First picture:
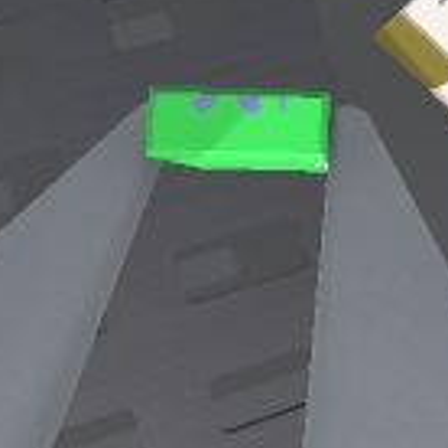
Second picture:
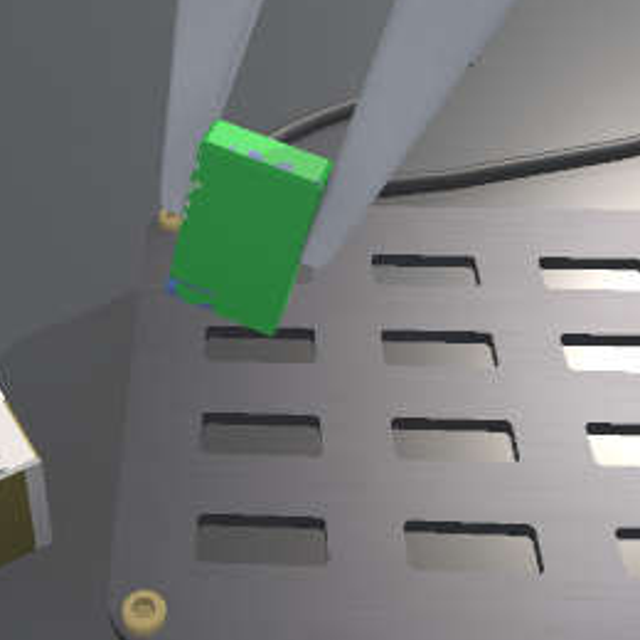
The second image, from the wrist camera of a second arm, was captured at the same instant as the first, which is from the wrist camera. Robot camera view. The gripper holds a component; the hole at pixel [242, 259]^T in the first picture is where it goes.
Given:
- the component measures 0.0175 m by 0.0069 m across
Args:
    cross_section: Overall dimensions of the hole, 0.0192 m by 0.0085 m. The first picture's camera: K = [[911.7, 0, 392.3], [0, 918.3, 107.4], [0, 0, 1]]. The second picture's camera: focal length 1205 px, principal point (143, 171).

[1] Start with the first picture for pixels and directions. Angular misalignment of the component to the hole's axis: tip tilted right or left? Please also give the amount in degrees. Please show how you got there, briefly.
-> Tip at (268, 143)
30 mm back along its center line: (237, 123)
If it were straight, that would be at (298, 121)
The difference has a component of 60.0 px left
At about 10.3 px/mm, that's 60.0 / 10.3 = 5.8 mm
Its tail end leans asin(5.8 / 30) = 11° that way, so its tip points right
Answer: 11° right
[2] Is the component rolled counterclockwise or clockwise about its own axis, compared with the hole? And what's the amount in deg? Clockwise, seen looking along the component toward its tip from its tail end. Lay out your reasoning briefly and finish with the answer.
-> Across its tip, its midline runs from (267, 166) to (269, 120)
Matched to the hole, that would run from (274, 165) to (261, 121)
So it's rolled about 18° clockwise
Answer: 18° clockwise
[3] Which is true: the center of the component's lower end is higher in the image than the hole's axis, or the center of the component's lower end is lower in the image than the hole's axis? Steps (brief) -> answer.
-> Tip at (268, 143), hole at (242, 259)
Gap along the axis ≈ 23.7 mm
Pushed straight in, it lands at (253, 154)
Its miss has a component of 105.0 px toward the top of the picture
Scale that way ≈ 6.59 px/mm
Offset = 105.0 / 6.59 = 15.9 mm
Answer: Higher
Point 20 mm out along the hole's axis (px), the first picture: (252, 267)
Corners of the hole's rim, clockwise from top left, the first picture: (172, 250), (294, 213), (309, 267), (187, 306)
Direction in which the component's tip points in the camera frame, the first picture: [-0.04, 0.10, 0.99]
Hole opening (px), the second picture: (259, 344)
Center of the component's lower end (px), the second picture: (224, 303)
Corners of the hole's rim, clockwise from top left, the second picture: (205, 325), (314, 328), (316, 363), (203, 361)
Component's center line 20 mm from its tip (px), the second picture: (251, 207)
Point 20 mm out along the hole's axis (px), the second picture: (262, 257)
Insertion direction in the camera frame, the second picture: [0.04, 0.79, 0.61]
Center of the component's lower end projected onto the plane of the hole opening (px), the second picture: (224, 409)
